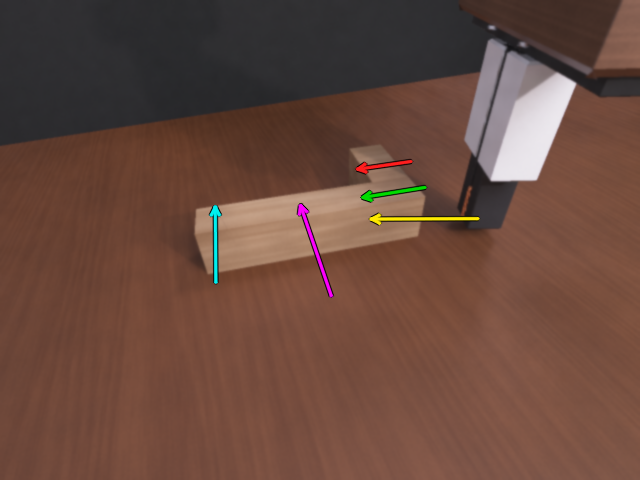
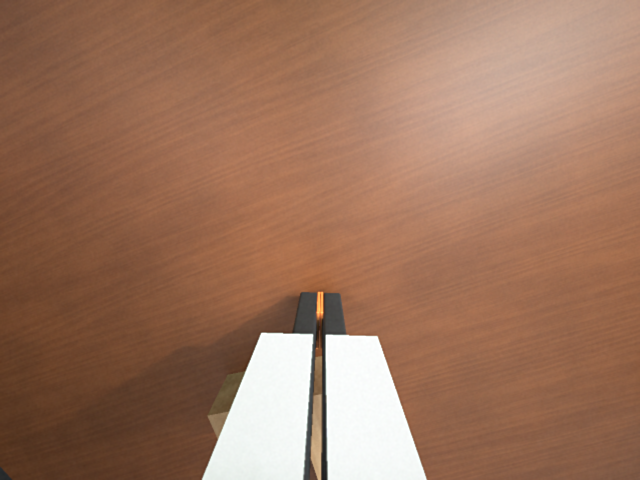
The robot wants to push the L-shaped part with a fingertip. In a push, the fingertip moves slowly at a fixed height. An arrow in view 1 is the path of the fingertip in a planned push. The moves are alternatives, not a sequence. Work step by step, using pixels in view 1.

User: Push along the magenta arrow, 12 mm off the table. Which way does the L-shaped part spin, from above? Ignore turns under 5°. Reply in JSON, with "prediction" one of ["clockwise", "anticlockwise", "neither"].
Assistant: Center of mass: (331, 210)
Path: (331, 295) to (300, 205)
Looking along the push, its line passes 16 mm left of the center of mass.
Pushing on the left turns it clockwise.
Answer: {"prediction": "clockwise"}

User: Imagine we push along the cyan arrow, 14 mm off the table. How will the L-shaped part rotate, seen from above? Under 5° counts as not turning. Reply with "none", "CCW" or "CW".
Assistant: Center of mass: (331, 210)
Path: (215, 282) to (215, 207)
Looking along the push, its line passes 64 mm left of the center of mass.
Pushing on the left turns it clockwise.
Answer: CW
